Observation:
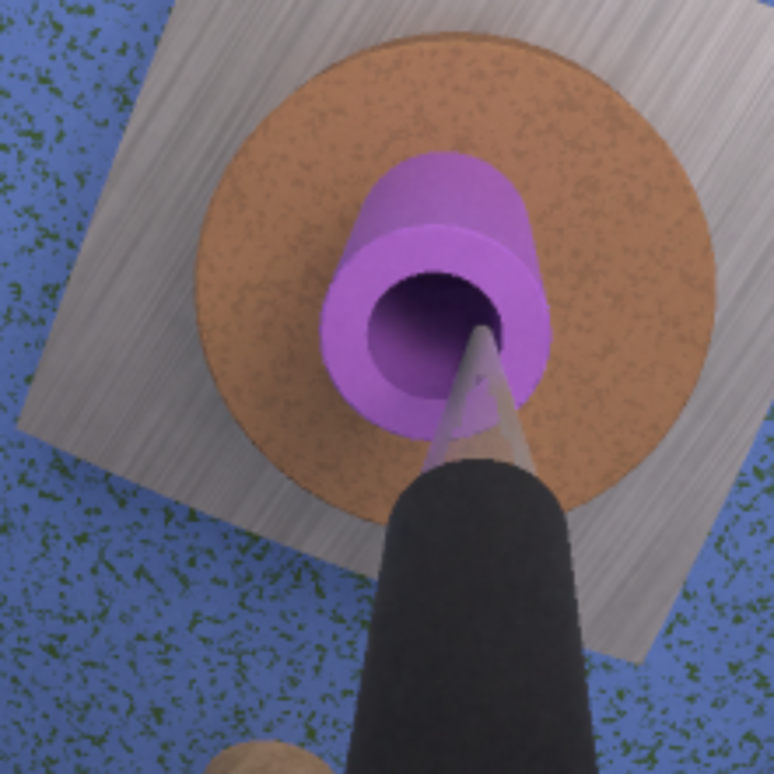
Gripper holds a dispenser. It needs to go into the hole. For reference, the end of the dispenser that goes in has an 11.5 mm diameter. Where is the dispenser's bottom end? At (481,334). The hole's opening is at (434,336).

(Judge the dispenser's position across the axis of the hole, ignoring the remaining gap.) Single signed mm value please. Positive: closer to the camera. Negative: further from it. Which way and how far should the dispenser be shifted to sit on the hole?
-1.1
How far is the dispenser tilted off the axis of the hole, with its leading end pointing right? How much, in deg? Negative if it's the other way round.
0.9
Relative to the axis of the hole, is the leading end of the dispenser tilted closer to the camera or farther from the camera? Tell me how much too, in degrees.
1.3° closer
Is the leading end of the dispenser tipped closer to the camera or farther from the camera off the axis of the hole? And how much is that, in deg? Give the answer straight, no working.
1.3° closer
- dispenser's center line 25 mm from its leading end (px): (480,414)
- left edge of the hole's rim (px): (366,333)
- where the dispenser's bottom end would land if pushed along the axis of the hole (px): (481,328)
